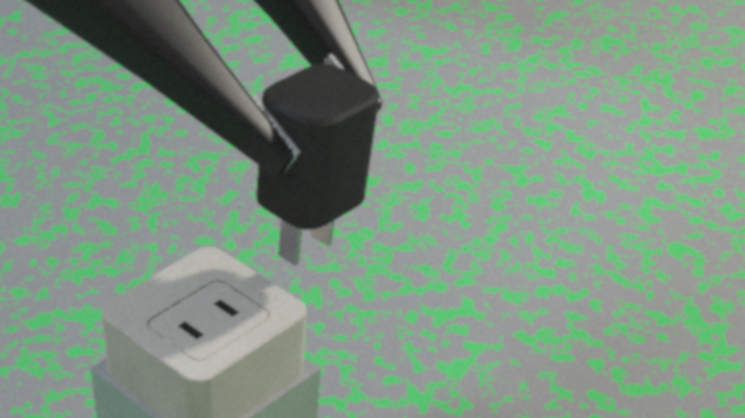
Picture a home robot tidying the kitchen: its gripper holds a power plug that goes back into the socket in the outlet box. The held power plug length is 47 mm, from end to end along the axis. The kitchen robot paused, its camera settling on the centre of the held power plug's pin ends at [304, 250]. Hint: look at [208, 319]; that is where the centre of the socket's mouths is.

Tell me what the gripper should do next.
Tilt the power plug's back end 2° to the left, pivoting on its tip. Shift the power plug 25.0 mm to the left and 20.1 mm toward the viewer. Then guide it straight in.
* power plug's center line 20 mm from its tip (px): [311, 188]
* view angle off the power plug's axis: 53°
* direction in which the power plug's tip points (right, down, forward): [0.00, 0.69, 0.72]
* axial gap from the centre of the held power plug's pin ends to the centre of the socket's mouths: 7.1 mm
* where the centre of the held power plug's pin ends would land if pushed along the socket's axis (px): [303, 271]
